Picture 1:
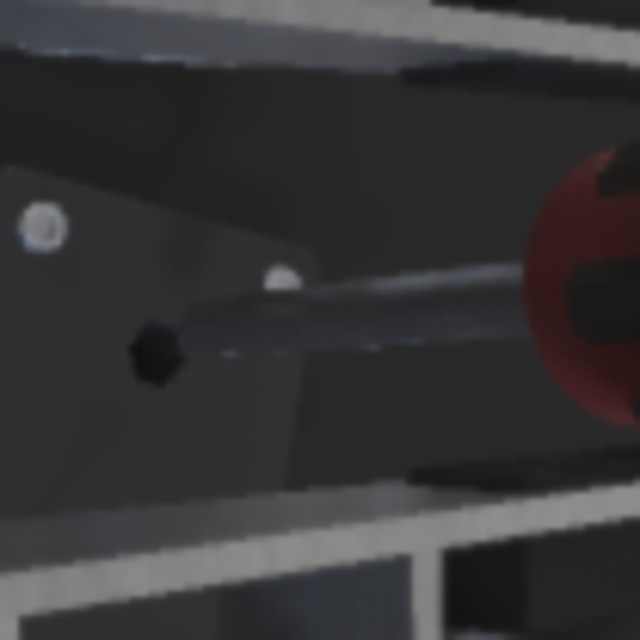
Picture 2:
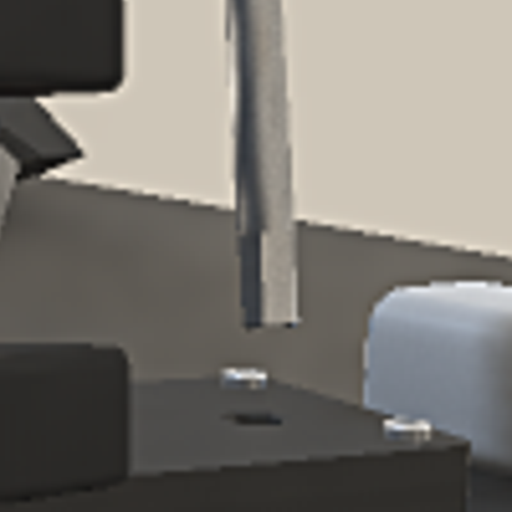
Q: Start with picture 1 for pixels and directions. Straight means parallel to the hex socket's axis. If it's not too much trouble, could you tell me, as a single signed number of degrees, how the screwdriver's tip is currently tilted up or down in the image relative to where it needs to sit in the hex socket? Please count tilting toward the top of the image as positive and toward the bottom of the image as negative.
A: -2°

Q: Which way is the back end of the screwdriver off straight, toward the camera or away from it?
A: Toward the camera, by 11°.

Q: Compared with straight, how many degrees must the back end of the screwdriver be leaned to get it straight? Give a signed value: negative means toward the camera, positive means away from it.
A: +11°

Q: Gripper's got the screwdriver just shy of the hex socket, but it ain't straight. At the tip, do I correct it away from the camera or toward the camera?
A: Toward

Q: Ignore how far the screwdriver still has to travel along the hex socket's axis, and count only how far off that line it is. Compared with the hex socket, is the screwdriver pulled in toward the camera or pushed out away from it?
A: Pulled in

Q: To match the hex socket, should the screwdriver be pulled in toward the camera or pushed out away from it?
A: Pushed out

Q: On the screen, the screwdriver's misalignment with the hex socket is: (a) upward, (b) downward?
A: (a) upward

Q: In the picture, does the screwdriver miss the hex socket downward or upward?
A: It misses upward in the picture.
